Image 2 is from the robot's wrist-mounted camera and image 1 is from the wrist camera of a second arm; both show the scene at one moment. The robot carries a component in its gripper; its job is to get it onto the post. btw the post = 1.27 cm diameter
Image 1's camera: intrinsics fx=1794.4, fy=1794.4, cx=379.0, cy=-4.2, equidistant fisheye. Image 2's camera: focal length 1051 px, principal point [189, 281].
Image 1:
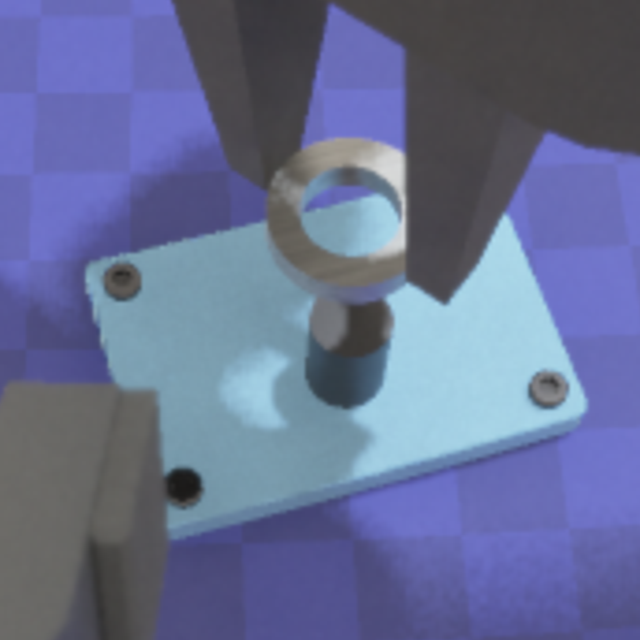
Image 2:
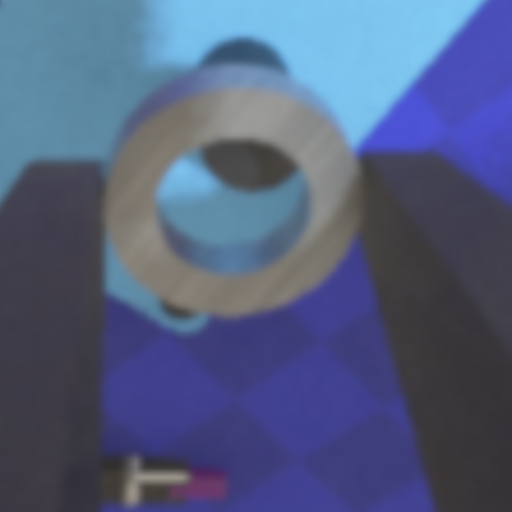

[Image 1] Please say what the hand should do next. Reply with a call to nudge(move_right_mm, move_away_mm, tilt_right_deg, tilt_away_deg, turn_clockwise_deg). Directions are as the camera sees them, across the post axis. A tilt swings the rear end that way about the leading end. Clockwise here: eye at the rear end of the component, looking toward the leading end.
nudge(2.0, -5.3, 1, 2, 0)

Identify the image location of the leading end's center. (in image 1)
[349, 229]

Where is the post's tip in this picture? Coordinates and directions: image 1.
[351, 319]

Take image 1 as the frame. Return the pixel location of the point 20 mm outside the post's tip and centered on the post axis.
[360, 253]

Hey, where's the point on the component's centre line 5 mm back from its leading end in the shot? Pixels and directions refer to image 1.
[351, 212]

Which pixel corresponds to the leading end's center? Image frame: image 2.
[229, 181]

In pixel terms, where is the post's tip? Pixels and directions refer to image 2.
[254, 142]

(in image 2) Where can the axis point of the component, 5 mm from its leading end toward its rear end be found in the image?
[233, 206]

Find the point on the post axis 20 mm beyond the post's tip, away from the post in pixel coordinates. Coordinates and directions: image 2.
[275, 225]

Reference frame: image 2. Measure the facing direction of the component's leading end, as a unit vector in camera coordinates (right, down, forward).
[-0.05, -0.55, 0.83]

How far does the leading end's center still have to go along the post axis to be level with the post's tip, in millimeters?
17.4 mm

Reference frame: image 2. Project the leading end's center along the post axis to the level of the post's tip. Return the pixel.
[217, 112]

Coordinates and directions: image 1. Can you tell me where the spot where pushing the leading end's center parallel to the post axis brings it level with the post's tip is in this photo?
[342, 287]

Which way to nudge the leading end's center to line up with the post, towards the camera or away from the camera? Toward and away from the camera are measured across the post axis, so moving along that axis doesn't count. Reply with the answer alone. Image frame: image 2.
away

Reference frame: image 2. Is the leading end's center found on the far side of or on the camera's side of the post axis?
camera's side
